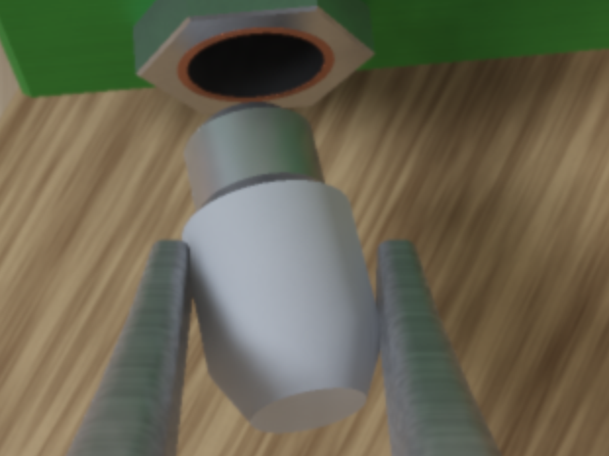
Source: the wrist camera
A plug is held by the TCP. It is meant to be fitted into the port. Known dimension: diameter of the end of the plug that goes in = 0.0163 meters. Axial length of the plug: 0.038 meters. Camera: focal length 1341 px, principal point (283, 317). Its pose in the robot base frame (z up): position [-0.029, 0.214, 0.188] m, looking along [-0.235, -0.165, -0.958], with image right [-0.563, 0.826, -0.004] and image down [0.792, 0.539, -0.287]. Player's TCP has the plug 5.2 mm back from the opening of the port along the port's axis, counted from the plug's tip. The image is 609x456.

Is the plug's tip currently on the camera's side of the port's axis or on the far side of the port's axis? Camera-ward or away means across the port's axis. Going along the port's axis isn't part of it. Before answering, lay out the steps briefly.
Tip at (244, 127), port at (255, 66)
Gap along the axis ≈ 5.2 mm
Pushed straight in, it lands at (241, 89)
Its miss has a component of 21.6 px away from the camera
Scale that way ≈ 3.68 px/mm
Offset = 21.6 / 3.68 = 5.9 mm
=> far side
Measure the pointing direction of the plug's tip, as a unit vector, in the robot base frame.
[-0.69, -0.72, -0.11]
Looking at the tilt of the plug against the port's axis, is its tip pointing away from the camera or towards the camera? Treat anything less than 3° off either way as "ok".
away
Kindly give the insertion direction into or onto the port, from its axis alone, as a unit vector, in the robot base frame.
[-0.77, -0.64, 0.00]
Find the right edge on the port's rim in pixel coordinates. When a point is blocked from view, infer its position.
(324, 60)
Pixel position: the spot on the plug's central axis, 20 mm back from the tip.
(276, 268)
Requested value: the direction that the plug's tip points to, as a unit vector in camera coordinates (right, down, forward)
[-0.20, -0.90, 0.39]
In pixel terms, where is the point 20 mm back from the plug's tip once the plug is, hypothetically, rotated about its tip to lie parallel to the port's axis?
(258, 278)
